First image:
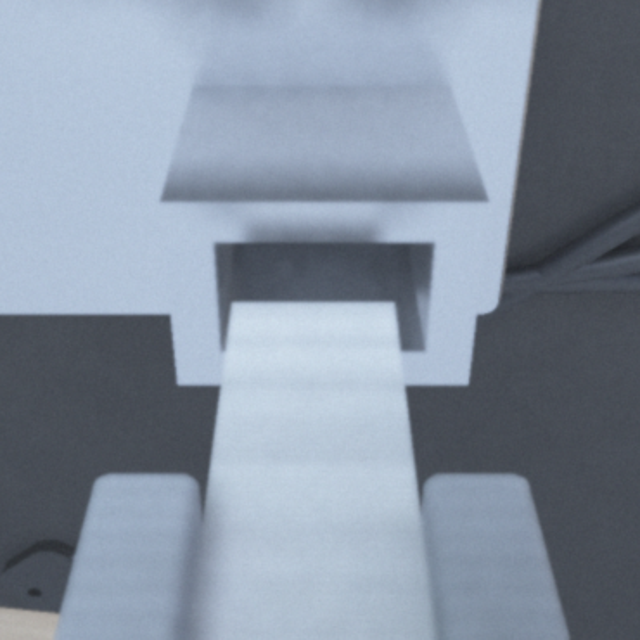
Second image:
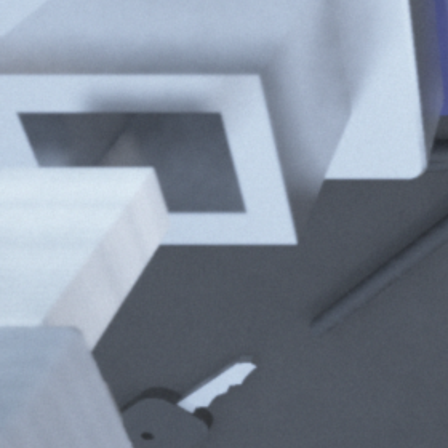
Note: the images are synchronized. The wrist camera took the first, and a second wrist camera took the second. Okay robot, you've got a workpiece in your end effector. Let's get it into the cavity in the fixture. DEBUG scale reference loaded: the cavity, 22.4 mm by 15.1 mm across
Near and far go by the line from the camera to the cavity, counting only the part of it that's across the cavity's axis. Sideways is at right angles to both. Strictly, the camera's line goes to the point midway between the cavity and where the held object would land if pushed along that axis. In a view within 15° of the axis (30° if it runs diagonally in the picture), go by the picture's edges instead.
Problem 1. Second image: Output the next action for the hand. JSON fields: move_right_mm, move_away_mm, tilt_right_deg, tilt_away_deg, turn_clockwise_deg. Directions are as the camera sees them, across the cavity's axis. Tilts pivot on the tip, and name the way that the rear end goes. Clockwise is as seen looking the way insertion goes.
{"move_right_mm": 1.8, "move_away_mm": 0.4, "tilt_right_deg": 0, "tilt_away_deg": 0, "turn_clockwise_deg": 0}
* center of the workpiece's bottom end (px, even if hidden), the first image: (313, 327)
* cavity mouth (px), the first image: (323, 299)
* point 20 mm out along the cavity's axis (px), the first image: (327, 482)
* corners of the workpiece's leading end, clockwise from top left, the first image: (242, 302), (383, 303), (381, 350), (245, 350)
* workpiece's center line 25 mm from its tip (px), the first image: (311, 611)
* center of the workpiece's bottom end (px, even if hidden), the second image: (94, 190)
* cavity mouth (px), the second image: (136, 164)
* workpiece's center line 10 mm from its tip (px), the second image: (27, 273)
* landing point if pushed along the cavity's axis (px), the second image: (122, 154)
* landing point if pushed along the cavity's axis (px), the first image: (313, 288)

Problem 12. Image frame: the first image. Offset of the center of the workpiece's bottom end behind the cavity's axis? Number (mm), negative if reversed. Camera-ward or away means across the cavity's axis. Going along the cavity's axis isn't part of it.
-1.5

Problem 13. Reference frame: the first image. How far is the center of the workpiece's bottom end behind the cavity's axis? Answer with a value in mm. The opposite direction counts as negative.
-1.5
